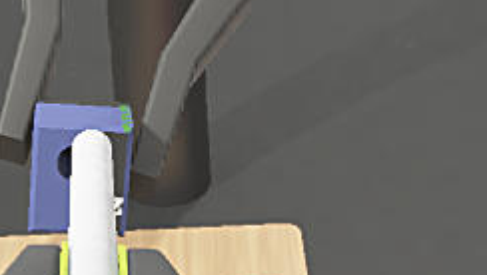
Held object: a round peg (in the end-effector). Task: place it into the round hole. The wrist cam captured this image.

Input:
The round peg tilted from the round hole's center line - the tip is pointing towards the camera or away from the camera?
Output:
Towards

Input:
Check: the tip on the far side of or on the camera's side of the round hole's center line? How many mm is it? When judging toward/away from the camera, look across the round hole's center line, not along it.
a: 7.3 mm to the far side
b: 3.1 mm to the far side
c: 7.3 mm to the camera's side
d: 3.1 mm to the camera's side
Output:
c

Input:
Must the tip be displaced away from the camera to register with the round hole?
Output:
Yes
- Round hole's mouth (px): [75, 163]
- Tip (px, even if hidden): [91, 146]
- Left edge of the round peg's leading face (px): [77, 147]
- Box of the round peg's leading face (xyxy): [77, 133, 106, 160]
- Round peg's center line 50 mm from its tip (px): [92, 262]
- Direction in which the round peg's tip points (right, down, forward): [0.01, -0.35, 0.94]
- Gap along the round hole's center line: 12.2 mm
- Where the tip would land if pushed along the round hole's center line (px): [91, 129]
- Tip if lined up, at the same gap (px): [75, 182]
